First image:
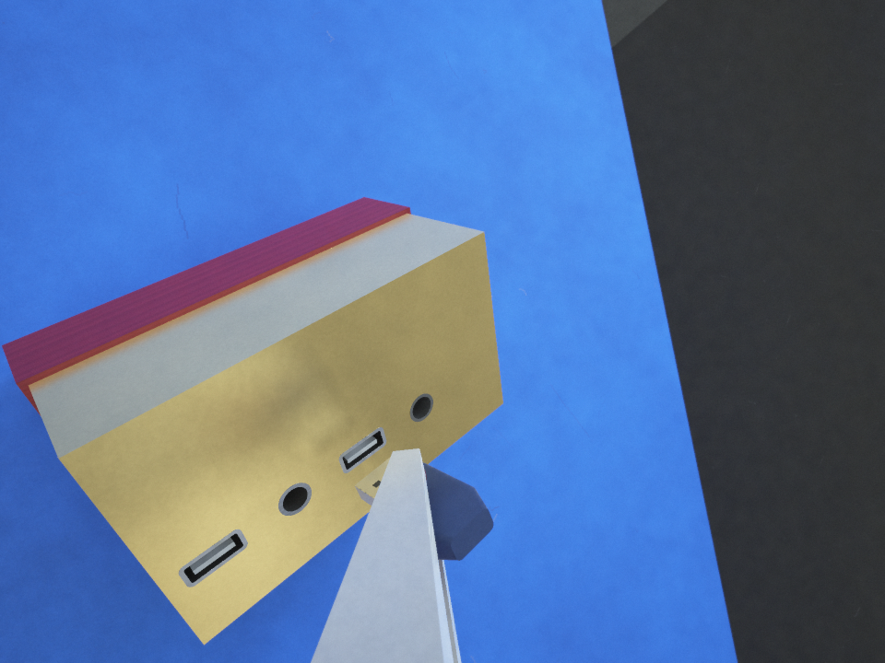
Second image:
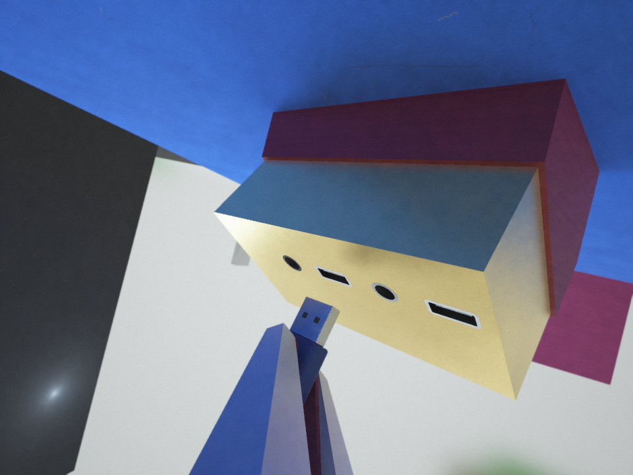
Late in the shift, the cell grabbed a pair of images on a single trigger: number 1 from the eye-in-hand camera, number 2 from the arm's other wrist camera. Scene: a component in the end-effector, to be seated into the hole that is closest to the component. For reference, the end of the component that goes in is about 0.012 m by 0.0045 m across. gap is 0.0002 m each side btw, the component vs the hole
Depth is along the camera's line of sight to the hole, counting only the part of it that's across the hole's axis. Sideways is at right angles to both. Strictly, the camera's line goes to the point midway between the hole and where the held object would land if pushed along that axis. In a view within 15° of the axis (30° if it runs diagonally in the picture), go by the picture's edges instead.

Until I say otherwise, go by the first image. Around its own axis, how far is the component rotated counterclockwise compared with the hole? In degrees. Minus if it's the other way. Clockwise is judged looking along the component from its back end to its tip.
2
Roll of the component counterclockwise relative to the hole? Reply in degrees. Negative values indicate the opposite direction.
2
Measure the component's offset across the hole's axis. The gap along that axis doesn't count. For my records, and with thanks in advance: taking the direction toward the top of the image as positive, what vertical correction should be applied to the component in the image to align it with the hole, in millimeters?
+3 mm
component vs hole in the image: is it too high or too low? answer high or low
low
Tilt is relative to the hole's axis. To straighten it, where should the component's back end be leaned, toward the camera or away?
It should be leaned away from the camera.
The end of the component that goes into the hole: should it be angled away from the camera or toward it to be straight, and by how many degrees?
Toward the camera, 13°
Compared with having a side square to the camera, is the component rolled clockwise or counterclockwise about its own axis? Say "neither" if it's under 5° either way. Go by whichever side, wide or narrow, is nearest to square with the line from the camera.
Clockwise
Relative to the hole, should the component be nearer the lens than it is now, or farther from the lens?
Farther
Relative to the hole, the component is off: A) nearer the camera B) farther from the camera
A
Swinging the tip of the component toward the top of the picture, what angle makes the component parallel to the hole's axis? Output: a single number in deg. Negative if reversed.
5
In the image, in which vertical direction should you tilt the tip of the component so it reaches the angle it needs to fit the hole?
Up
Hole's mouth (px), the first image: [363, 449]
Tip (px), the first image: [377, 476]
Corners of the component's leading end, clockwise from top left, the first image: [353, 485], [392, 454], [398, 468], [361, 499]
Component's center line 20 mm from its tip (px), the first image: [425, 505]
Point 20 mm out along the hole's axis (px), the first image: [412, 488]
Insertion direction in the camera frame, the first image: [-0.68, -0.31, 0.66]
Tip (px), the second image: [323, 303]
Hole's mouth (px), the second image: [333, 276]
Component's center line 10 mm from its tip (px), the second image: [308, 332]
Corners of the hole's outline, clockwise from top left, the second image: [316, 267], [344, 276], [350, 285], [322, 276]
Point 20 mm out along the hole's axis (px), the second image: [297, 324]
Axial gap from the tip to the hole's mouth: 10 mm
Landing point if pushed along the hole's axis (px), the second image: [340, 278]
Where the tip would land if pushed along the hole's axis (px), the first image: [353, 457]
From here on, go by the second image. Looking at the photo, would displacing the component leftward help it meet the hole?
Yes
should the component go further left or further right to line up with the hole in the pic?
further left
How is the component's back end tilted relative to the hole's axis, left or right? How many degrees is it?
10° right
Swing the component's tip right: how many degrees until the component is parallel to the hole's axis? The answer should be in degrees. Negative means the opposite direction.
10
